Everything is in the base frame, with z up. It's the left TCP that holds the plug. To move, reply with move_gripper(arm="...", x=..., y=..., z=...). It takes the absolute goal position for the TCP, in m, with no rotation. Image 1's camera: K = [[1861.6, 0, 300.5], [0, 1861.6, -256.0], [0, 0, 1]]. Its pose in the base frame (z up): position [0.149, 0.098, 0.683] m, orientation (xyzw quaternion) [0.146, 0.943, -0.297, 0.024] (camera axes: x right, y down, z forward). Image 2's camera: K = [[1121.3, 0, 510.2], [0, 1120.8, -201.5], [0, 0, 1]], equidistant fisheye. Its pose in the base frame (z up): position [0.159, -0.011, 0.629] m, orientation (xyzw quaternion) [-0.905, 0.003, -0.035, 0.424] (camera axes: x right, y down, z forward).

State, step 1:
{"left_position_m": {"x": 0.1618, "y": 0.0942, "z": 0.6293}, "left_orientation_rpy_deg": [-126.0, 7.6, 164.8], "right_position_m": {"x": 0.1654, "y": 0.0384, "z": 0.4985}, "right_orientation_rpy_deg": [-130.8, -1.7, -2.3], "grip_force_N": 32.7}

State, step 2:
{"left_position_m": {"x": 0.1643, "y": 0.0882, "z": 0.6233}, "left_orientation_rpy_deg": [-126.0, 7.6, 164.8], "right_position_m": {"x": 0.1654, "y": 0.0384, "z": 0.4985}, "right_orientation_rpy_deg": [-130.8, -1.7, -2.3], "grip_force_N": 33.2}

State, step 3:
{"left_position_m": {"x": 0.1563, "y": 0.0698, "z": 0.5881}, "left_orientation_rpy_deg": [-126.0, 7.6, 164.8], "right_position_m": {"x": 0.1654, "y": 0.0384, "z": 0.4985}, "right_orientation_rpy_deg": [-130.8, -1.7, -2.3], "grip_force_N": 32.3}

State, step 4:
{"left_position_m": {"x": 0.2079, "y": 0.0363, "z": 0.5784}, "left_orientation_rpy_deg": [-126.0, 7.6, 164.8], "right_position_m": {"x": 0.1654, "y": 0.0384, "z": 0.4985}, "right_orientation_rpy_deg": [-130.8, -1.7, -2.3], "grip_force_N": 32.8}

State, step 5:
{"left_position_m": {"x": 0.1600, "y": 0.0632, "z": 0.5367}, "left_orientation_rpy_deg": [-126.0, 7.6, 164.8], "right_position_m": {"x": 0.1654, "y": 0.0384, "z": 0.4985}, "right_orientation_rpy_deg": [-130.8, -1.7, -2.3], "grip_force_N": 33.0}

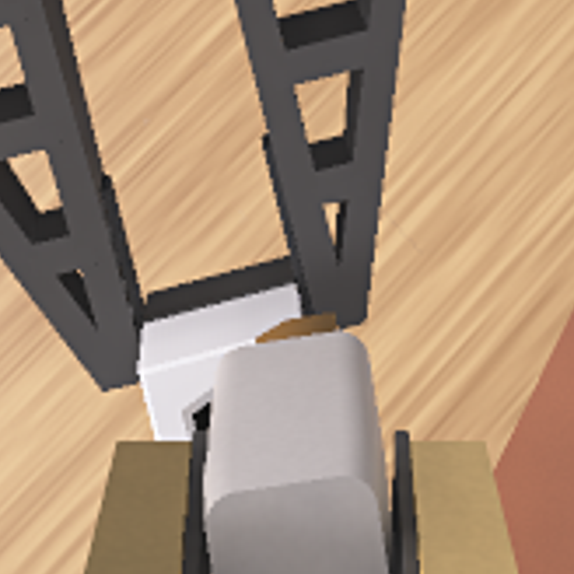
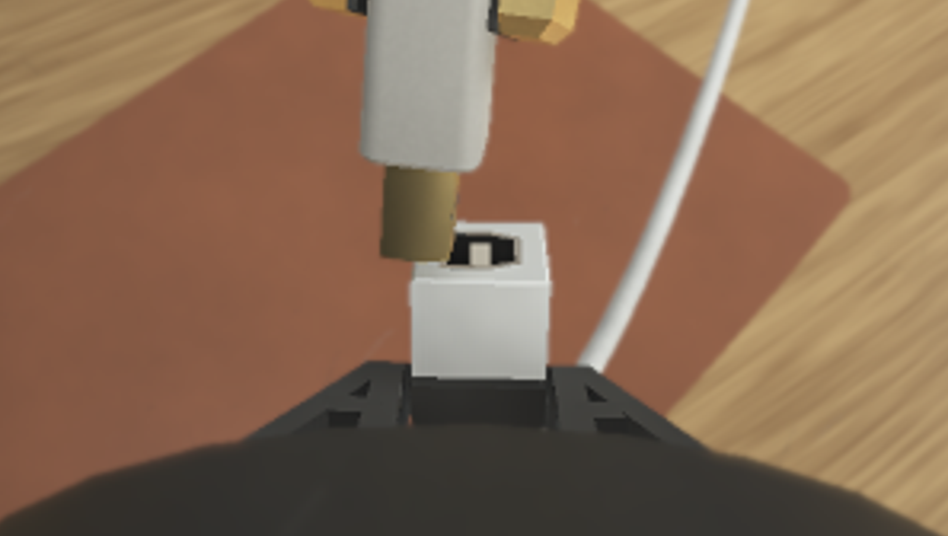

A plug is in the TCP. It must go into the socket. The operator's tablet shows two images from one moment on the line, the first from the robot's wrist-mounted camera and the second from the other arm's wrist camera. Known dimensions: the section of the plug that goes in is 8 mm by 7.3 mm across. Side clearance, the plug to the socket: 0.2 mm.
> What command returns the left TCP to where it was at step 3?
move_gripper(arm="left", x=0.1563, y=0.0698, z=0.5881)
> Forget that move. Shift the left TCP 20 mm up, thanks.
move_gripper(arm="left", x=0.1600, y=0.0632, z=0.5567)
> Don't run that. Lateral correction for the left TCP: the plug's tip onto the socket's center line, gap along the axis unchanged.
move_gripper(arm="left", x=0.1671, y=0.0679, z=0.5333)
